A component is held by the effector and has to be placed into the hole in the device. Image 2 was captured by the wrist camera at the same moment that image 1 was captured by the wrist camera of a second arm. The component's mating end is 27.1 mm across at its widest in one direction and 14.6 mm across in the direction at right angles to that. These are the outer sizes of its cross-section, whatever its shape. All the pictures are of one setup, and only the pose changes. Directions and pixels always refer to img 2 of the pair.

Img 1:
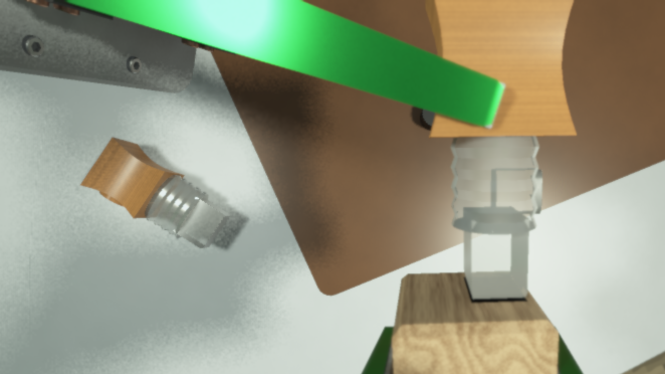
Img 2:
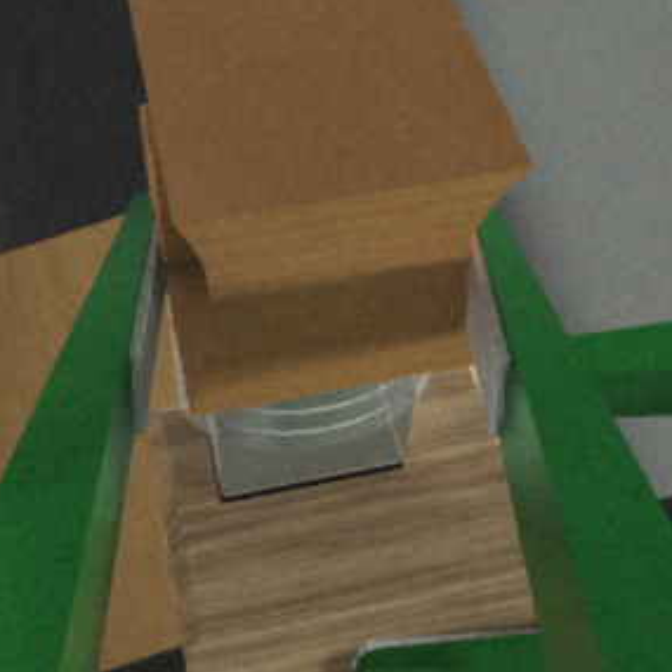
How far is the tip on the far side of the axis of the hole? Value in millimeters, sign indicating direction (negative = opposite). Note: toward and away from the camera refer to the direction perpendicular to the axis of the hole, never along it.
0
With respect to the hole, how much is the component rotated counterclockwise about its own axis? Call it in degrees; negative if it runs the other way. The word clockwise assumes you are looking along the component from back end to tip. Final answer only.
0
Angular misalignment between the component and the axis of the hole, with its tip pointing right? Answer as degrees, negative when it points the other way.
0
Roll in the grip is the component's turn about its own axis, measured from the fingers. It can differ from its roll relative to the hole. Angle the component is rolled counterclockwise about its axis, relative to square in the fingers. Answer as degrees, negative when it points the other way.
13
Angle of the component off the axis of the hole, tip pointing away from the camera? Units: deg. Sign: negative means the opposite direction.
0

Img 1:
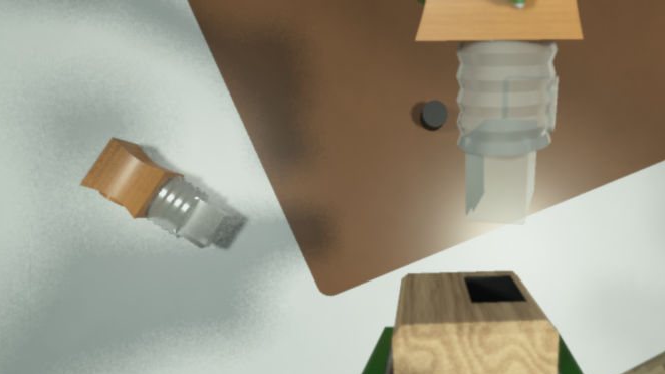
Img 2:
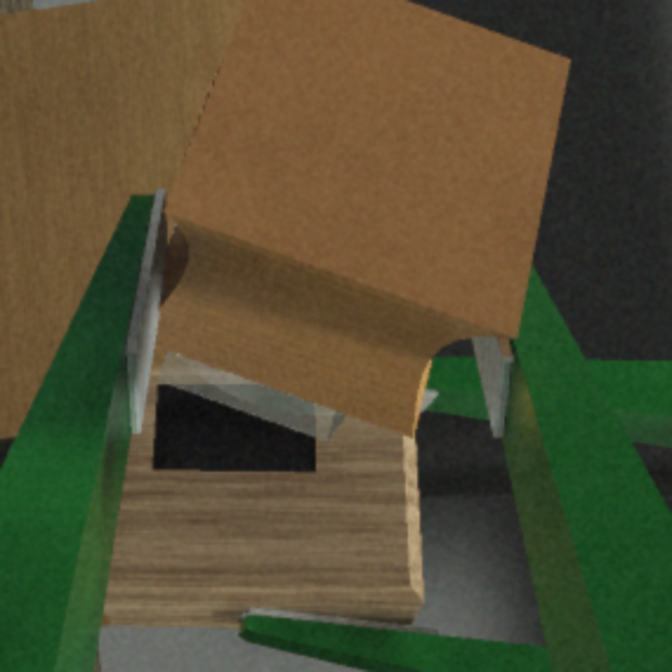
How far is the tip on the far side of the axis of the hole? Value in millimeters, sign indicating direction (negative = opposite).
2
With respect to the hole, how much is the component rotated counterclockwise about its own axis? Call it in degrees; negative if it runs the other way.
-16
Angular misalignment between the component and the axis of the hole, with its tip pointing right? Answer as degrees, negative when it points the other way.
-11
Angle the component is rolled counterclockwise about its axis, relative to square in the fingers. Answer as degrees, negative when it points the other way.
-16
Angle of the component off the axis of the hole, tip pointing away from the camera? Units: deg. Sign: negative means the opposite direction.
2
